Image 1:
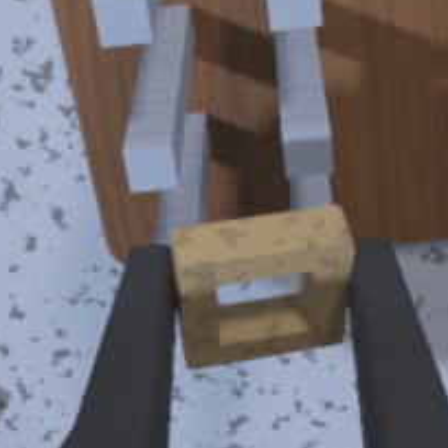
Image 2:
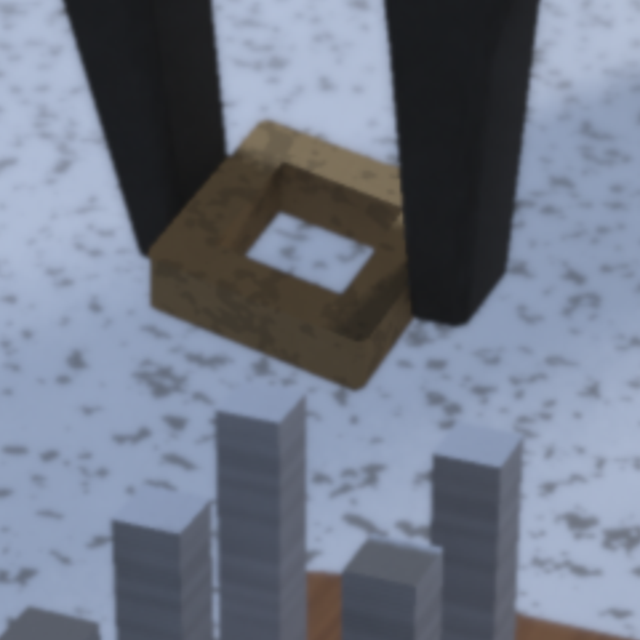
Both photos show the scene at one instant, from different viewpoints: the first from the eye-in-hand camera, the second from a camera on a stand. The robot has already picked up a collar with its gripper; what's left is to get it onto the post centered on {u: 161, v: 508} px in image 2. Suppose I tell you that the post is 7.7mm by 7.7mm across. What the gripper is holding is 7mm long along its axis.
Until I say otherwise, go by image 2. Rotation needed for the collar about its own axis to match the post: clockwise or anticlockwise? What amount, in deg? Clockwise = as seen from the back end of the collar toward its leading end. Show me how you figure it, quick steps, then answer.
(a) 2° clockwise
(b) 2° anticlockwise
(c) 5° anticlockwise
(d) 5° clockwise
Across its leading end, its midline runs from [204, 236] to [415, 320]
Matched to the post, that would run from [199, 242] to [419, 314]
So it's rolled about 5° clockwise
Answer: c

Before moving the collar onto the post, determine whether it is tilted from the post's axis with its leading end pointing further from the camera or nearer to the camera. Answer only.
Further

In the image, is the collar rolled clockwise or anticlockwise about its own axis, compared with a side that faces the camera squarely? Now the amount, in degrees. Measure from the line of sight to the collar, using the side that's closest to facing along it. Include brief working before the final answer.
Across its leading end, its midline runs from [204, 236] to [415, 320]
Square to the camera, that would run from [189, 271] to [427, 284]
So it's rolled about 26° clockwise
Answer: Clockwise, 26°

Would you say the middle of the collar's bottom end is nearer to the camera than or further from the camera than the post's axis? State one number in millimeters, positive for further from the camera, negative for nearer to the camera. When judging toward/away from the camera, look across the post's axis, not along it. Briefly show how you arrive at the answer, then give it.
Image 2: leading end at [308, 277], post at [161, 508]
Image 1: leading end at [256, 270], post at [150, 169]
Let g be the gap along the axis, d the offset away from image 2's camera, and s the offset to the right in image 2
s ≈ 14.8 mm
In image 2 it looks 21.3 mm out along the axis: 0.86 g + 0.51 d - 0.02 s = 21.3
In image 1 it looks 11.3 mm out along the axis: 0.5 g - 0.65 d - 0.58 s = 11.3
Solving: g = 29.7 mm, d = -7.7 mm
Answer: -7.7

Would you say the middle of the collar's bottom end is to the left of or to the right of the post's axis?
Right

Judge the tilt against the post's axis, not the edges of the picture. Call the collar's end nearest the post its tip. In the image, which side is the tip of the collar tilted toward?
Left

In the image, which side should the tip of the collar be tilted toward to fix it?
Right
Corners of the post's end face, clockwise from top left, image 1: [122, 151], [171, 146], [178, 188], [131, 192]
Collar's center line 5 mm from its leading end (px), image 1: [264, 298]
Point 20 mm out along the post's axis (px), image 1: [140, 238]
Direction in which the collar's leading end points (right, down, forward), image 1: [-0.24, -0.73, 0.64]
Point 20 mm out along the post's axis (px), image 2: [155, 333]
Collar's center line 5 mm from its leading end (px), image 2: [310, 239]
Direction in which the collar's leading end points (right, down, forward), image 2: [-0.03, 0.68, 0.73]
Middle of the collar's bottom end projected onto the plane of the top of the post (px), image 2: [308, 545]
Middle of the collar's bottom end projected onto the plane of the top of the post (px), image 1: [254, 164]

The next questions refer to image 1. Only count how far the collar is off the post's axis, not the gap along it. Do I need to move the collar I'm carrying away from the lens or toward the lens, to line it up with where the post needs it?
I need to move it away from the lens.

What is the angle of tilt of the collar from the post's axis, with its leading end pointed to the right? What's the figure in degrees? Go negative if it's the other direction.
-12

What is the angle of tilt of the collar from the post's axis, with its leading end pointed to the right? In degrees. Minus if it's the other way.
-12
